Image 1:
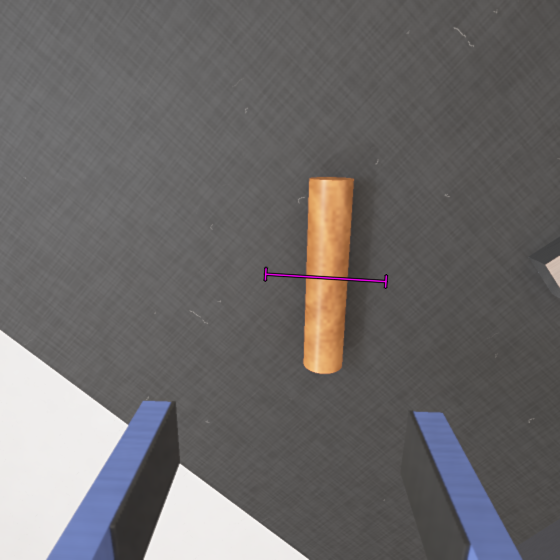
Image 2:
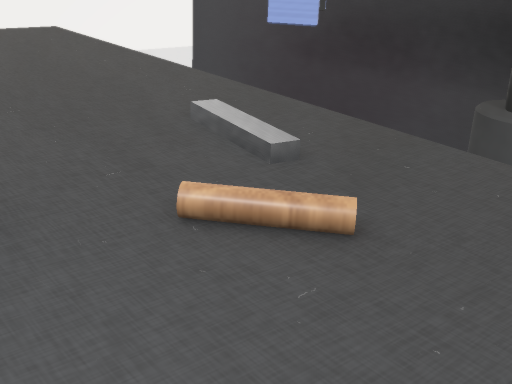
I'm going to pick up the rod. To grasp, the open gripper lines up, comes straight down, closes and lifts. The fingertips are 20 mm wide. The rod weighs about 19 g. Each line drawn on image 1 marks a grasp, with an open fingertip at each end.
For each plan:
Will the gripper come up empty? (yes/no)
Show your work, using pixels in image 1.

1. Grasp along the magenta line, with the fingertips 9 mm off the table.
Open fingertips: (265, 274) and (385, 281)
Way in: clear.
The fingers overlap it by 12 mm from their tips.
Width at the pads: 20 mm
Once gripped, the pads press on it head-on.
Weight: about 19 g
Center of mass: (326, 277), 0 mm horizontally from the middle of where it's gripped
The pads can hold that.
Answer: no
